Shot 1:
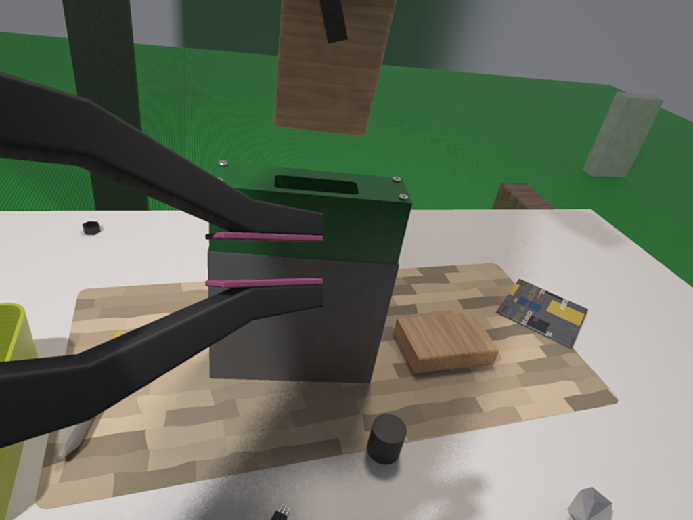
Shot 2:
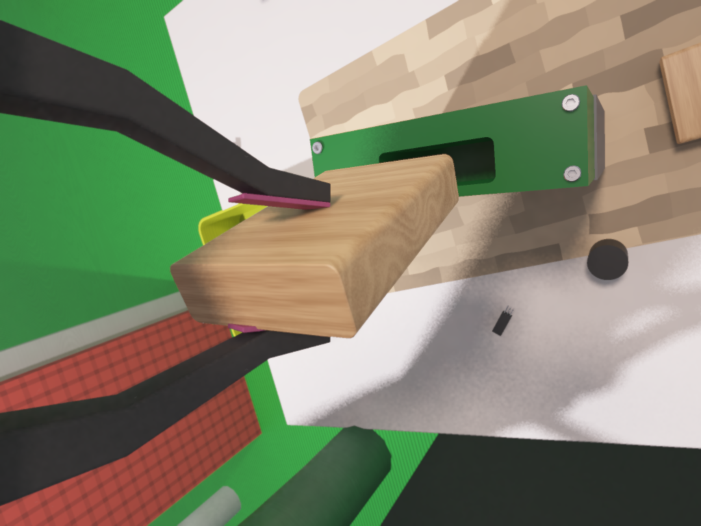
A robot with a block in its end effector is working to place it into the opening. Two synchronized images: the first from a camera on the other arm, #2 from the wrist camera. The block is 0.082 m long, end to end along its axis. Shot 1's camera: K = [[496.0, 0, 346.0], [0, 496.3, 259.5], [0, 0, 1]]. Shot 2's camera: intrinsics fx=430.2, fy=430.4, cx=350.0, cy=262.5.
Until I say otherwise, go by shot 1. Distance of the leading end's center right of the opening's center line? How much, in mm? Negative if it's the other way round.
-2.3
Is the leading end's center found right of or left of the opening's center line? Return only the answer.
left
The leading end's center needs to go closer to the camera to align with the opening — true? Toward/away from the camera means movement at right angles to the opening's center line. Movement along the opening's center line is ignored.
no
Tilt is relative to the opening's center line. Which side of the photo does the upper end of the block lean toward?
The right.
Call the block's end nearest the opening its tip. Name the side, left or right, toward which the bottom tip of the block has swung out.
left
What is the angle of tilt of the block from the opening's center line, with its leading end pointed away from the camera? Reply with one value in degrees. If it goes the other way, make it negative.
+15
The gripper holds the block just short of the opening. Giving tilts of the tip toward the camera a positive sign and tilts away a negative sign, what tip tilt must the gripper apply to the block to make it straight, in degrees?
+15°
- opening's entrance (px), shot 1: [316, 184]
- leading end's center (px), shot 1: [320, 122]
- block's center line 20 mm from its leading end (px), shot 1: [324, 93]
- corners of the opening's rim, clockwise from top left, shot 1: [274, 174], [356, 182], [359, 195], [273, 187]
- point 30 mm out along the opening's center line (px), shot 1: [321, 142]
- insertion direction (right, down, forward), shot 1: [-0.14, 0.82, 0.56]
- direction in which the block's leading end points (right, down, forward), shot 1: [-0.16, 0.64, 0.75]
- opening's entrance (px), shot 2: [433, 166]
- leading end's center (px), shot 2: [386, 187]
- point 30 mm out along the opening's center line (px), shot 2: [407, 170]
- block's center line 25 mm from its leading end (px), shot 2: [357, 211]
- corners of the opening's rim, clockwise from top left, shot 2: [377, 153], [493, 135], [496, 182], [382, 193]
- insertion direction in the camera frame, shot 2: [0.52, -0.23, 0.82]
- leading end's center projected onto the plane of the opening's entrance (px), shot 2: [428, 179]
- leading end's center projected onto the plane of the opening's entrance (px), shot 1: [312, 188]
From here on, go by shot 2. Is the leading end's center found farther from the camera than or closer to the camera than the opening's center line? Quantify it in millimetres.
3.0 mm farther
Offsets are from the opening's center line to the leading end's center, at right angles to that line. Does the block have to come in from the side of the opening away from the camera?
Yes
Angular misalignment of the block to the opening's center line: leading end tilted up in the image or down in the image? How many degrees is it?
15 degrees up
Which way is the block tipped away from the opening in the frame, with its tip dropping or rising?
rising
